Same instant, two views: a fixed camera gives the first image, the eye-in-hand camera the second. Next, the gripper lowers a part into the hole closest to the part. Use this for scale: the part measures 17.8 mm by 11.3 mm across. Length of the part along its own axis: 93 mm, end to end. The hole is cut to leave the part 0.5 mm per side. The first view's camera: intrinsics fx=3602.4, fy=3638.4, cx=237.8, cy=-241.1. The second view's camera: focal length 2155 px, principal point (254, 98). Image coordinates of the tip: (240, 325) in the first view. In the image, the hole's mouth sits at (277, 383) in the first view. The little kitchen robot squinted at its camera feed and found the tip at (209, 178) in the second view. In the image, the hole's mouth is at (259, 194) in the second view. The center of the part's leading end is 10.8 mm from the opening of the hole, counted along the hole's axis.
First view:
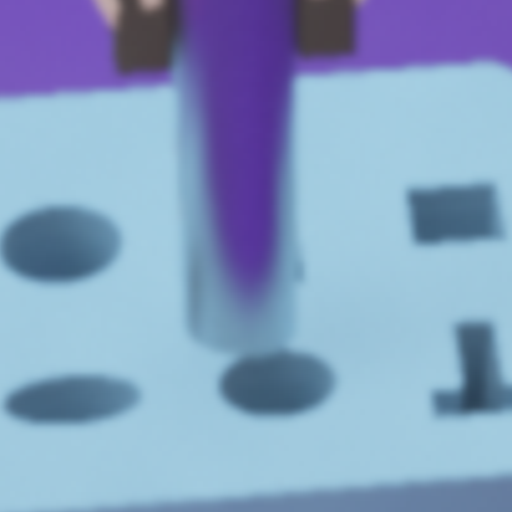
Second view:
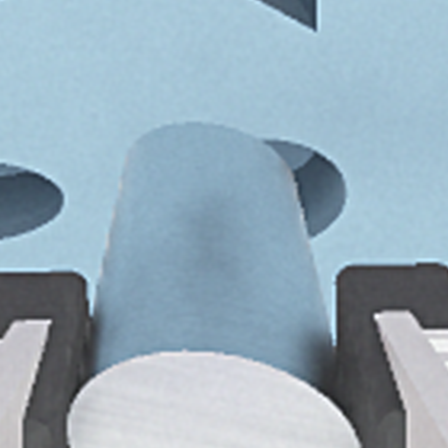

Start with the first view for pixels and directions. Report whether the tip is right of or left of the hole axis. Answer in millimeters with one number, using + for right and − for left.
-6.1
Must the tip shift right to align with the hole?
yes
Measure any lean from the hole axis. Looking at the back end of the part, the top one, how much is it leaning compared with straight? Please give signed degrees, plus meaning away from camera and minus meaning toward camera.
+2°
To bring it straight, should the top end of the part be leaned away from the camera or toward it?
Lean it 2 degrees toward the camera.
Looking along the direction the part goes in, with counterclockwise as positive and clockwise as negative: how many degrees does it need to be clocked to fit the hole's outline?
13°
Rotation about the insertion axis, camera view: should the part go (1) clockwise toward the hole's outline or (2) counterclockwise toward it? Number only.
2
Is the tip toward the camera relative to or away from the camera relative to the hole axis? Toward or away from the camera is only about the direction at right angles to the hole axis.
away
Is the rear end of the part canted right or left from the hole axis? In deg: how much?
left, 1°
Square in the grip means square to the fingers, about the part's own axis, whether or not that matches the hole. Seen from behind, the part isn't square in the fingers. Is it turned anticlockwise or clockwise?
clockwise
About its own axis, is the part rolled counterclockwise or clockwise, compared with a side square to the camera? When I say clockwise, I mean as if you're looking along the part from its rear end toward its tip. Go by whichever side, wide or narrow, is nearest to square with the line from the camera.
clockwise
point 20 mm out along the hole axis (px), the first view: (280, 312)
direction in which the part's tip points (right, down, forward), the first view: [0.01, 0.68, 0.73]
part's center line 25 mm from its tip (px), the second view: (210, 225)
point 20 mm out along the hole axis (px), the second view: (269, 237)
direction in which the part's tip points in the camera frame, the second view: [-0.02, -0.14, 0.99]
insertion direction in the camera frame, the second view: [-0.05, -0.17, 0.98]
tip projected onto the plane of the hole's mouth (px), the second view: (207, 157)
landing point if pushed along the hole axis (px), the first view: (239, 362)
